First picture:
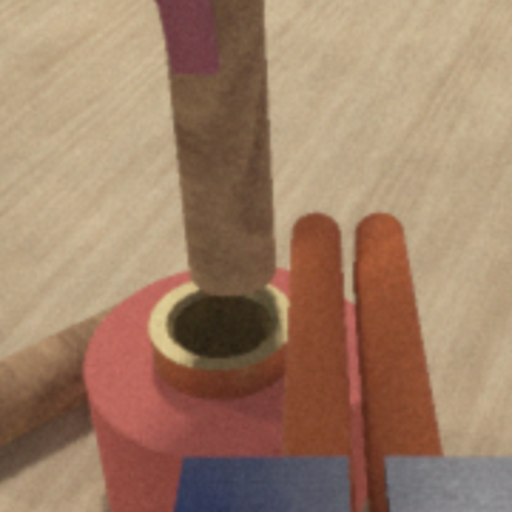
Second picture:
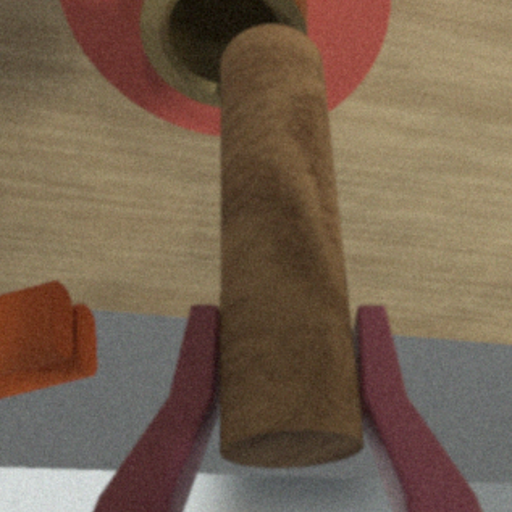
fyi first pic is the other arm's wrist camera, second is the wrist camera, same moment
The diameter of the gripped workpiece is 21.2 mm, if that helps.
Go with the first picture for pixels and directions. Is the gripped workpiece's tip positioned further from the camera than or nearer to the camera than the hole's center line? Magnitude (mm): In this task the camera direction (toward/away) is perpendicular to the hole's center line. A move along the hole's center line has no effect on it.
Further, 9.3 mm
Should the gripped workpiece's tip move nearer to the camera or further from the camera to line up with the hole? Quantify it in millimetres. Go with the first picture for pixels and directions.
Nearer, 9.3 mm
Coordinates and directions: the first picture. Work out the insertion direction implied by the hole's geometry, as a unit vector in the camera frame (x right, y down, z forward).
[0.01, 0.78, 0.62]
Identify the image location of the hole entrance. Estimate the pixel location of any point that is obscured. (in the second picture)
x=225, y=43
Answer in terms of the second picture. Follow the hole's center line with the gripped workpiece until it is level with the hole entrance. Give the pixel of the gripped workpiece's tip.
x=272, y=46
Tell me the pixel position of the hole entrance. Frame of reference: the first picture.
x=222, y=320
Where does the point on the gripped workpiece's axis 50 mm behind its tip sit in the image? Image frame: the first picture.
x=218, y=79
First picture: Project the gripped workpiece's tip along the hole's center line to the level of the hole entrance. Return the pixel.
x=234, y=294
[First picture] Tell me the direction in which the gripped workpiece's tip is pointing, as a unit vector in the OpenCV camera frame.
[0.02, 0.81, 0.58]
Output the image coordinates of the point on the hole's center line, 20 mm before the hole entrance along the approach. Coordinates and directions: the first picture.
x=216, y=253
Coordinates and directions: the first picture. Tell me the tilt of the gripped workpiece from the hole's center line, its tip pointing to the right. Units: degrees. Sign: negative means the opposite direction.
+0.3
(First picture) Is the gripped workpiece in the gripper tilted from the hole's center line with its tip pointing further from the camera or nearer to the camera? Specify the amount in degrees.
Nearer, 3.0°
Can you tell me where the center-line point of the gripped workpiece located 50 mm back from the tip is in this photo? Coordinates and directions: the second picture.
x=283, y=278
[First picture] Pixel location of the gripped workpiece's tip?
x=232, y=270
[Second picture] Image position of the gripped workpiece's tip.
x=272, y=72
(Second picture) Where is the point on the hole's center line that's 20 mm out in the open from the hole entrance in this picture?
x=220, y=114
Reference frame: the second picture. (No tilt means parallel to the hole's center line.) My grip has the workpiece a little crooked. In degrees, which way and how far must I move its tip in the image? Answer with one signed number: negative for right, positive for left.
-2.6°
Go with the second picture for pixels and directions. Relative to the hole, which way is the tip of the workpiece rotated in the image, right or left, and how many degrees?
Left, 2.6 degrees
